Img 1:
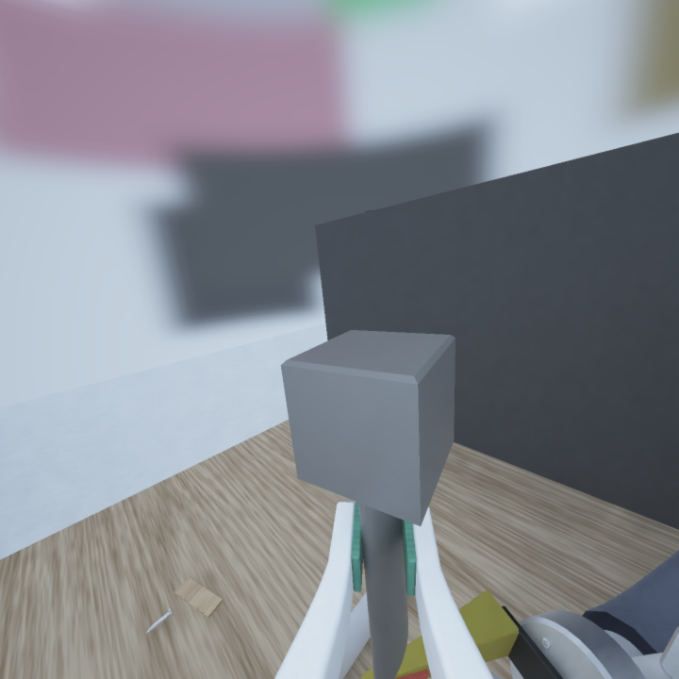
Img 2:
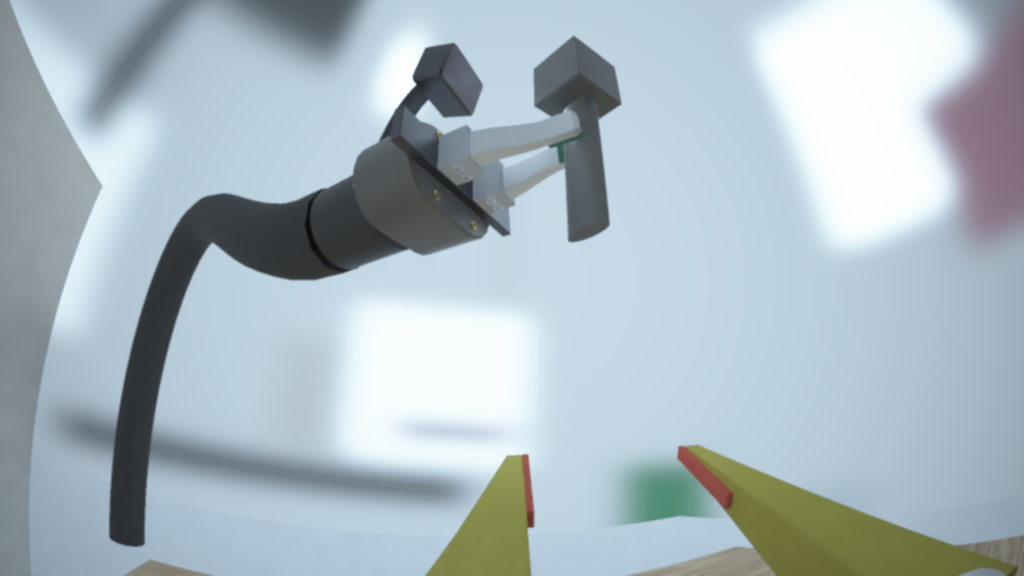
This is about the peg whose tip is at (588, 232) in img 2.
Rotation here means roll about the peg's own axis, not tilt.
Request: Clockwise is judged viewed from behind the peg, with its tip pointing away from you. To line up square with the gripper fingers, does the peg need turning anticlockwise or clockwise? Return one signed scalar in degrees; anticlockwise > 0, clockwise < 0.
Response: +25
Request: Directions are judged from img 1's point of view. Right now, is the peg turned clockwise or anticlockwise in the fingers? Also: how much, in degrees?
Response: clockwise, 25 degrees
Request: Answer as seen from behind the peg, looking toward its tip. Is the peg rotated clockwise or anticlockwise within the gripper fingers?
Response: clockwise
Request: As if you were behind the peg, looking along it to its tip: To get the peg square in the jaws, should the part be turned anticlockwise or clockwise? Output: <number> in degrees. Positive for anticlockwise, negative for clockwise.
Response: +25
